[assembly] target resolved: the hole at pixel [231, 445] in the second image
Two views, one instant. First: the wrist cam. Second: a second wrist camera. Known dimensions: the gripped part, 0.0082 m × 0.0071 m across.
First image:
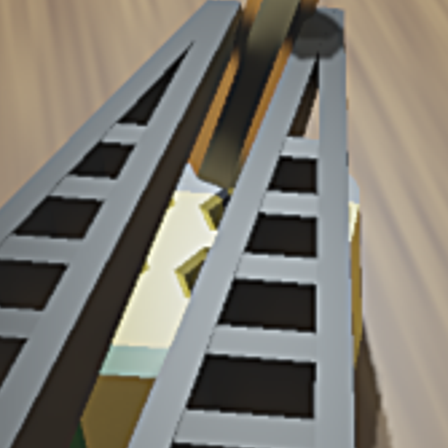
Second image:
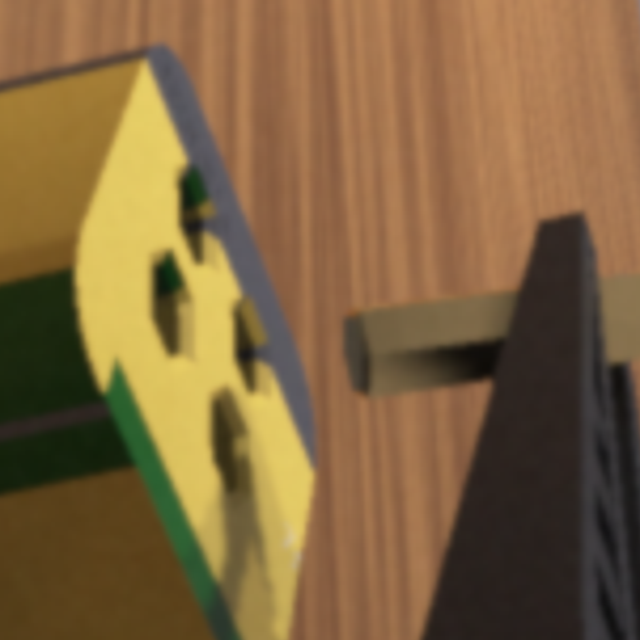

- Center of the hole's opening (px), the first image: [215, 273]
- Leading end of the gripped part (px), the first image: [216, 176]
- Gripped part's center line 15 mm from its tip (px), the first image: [256, 71]
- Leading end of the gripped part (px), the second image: [353, 354]
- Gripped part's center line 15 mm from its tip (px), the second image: [526, 330]
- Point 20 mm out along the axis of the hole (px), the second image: [474, 393]
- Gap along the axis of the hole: 0.96 cm
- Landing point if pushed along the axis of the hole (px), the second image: [240, 378]
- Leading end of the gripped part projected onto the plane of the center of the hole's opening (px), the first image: [223, 232]

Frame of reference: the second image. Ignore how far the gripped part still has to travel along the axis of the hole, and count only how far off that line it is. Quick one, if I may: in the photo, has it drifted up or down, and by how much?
Up, 5.0 mm

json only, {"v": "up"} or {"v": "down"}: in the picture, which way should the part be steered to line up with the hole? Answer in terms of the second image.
{"v": "down"}

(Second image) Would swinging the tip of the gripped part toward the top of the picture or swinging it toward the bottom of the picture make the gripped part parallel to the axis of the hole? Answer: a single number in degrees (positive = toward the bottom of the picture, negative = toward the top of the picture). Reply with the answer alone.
4

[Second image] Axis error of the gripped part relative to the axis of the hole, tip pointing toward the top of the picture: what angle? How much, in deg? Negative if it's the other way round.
4

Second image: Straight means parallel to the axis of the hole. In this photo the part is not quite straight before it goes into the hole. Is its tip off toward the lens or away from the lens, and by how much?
Toward the lens, 27°

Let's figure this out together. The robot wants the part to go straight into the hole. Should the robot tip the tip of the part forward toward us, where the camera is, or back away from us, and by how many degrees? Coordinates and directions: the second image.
Back away from us, 27 degrees.

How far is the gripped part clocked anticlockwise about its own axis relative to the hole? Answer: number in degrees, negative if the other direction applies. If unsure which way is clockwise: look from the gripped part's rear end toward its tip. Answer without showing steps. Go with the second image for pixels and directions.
-1

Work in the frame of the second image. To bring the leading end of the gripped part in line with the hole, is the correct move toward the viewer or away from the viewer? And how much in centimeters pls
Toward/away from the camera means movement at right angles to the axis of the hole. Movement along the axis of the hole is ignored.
0.56 cm toward

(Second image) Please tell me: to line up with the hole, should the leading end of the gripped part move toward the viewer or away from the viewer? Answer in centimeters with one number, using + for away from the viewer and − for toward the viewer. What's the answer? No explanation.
-0.56
